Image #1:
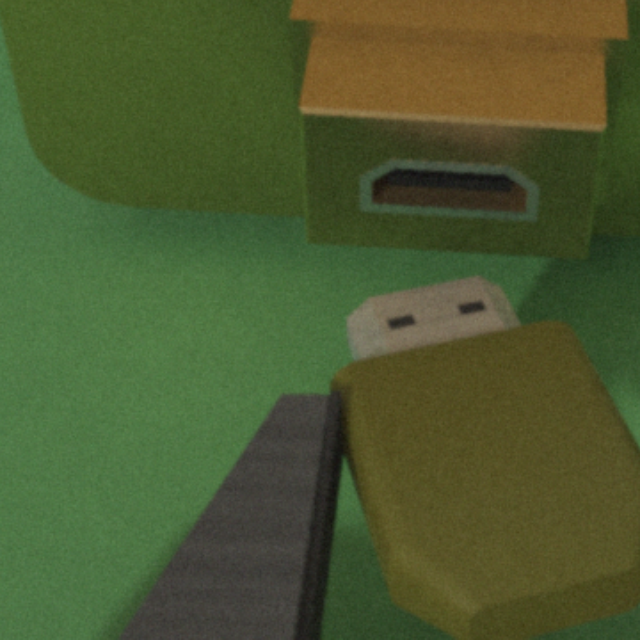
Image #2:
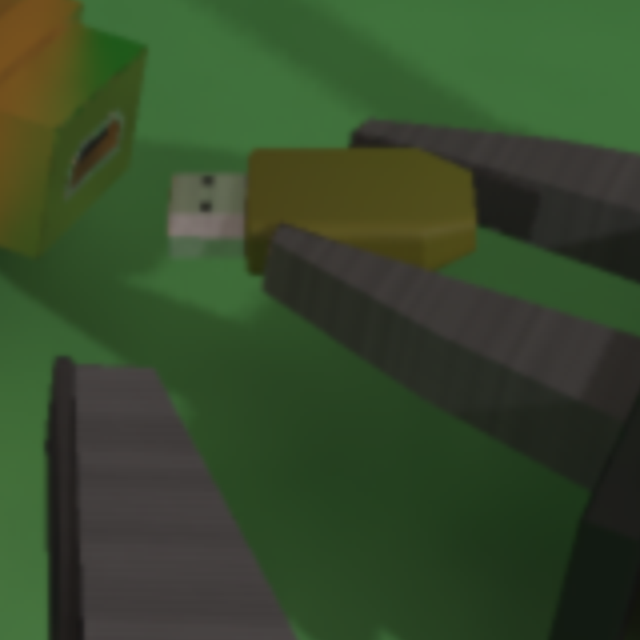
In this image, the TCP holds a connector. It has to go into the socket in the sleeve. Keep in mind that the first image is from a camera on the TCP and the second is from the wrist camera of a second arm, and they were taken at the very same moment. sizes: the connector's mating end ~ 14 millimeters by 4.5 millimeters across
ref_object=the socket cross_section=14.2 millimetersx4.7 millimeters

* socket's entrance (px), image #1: (449, 189)
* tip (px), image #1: (424, 305)
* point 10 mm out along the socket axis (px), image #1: (443, 271)
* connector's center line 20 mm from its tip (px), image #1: (493, 462)
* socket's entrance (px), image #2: (95, 150)
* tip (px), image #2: (170, 210)
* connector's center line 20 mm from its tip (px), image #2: (343, 210)
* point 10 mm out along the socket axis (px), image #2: (173, 176)
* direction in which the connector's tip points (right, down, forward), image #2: [-0.98, 0.02, 0.18]
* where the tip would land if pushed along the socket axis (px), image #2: (86, 181)
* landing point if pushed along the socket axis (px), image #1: (431, 215)
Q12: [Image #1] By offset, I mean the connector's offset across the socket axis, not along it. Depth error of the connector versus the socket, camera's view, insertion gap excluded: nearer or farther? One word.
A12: farther
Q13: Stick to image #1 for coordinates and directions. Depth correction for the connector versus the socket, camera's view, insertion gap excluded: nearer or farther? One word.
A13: nearer
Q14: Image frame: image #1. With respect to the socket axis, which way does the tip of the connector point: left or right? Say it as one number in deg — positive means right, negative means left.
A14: -18
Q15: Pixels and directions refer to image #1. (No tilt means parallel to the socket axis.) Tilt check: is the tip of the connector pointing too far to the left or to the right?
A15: left
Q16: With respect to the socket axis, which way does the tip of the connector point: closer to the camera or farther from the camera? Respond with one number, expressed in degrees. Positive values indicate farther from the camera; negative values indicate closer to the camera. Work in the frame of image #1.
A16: 12
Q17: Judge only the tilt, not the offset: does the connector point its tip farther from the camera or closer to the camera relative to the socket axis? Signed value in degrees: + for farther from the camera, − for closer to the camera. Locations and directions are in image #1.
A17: 12
